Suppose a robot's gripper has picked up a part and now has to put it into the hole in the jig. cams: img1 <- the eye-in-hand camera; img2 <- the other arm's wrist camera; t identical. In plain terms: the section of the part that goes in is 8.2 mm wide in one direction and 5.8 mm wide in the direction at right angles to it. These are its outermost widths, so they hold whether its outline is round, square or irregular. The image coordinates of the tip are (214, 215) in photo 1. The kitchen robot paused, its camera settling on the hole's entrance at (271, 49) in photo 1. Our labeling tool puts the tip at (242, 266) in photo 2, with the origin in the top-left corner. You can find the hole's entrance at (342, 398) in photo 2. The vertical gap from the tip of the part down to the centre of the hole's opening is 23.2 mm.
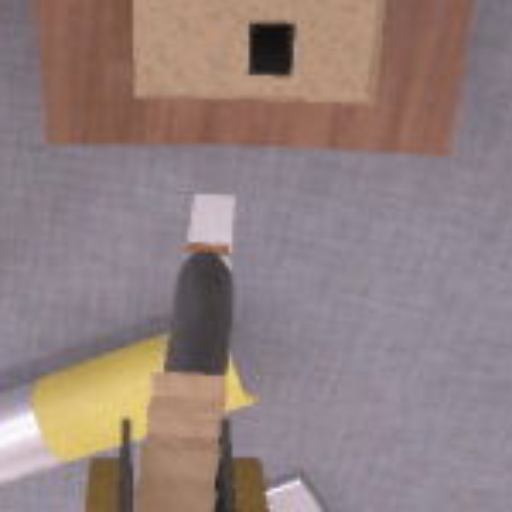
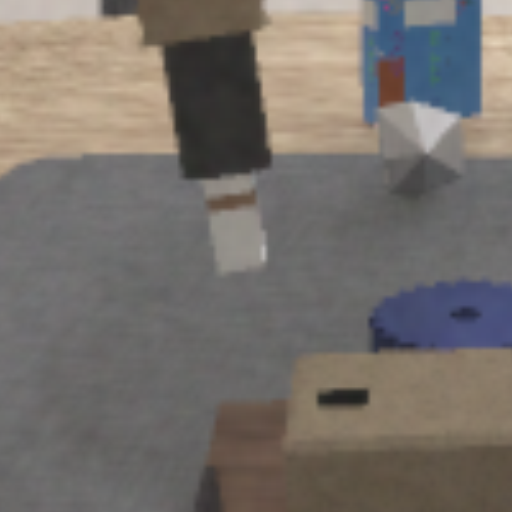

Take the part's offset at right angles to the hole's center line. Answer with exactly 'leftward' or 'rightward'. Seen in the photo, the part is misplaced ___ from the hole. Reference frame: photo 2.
leftward
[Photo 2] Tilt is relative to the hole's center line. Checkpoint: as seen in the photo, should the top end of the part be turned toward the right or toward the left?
right
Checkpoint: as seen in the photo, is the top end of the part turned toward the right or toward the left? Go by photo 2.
left
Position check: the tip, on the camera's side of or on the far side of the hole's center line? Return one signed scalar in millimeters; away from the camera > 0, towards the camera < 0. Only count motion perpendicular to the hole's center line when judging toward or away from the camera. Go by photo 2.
9.7
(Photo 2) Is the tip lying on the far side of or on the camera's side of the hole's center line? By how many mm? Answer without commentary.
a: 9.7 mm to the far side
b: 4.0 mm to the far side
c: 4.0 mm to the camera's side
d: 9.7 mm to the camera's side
a
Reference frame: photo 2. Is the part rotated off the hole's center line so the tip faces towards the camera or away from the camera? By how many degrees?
4 deg towards
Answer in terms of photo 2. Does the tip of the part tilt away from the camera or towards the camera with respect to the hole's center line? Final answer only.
towards
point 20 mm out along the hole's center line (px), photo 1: (275, 104)
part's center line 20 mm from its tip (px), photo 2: (225, 159)
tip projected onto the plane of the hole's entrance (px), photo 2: (252, 382)
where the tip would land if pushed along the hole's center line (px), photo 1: (216, 141)
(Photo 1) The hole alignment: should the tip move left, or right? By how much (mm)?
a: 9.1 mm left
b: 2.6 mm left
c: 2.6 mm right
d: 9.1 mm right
d
